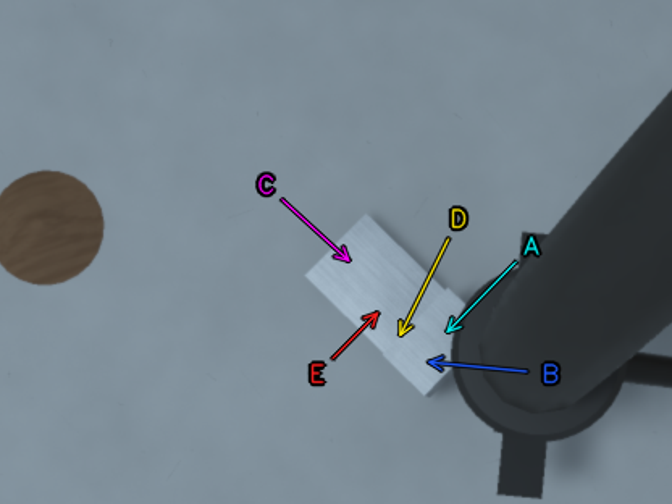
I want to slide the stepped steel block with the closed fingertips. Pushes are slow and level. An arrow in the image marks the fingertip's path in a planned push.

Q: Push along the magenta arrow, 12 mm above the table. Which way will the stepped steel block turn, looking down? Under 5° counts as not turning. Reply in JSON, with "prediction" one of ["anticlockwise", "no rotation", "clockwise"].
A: {"prediction": "no rotation"}
